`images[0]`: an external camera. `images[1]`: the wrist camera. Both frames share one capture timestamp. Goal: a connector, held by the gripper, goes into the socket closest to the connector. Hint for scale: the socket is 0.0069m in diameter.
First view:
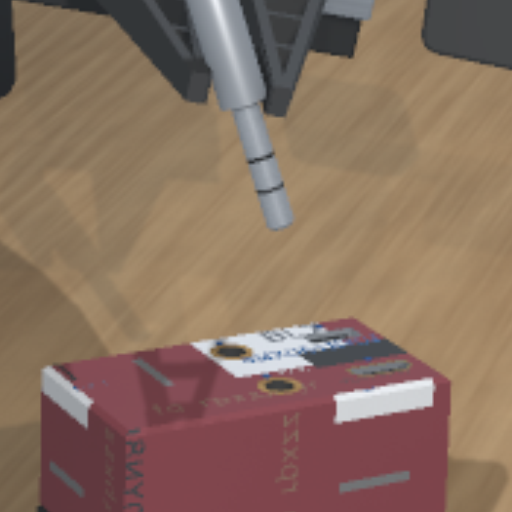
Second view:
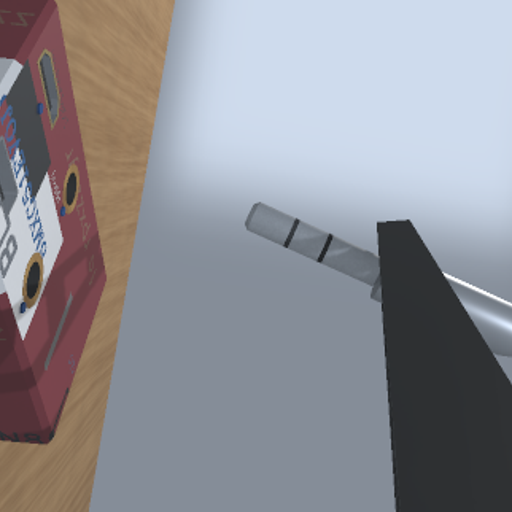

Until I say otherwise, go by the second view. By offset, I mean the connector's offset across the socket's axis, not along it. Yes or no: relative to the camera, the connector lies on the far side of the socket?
No
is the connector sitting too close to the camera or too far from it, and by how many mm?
too close to the camera, 2 mm
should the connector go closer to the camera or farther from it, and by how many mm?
farther from the camera, 2 mm
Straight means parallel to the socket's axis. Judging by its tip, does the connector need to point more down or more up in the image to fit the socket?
down
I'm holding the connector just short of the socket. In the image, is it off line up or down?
down
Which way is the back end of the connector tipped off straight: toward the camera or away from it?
The back end is tipped away from the camera.
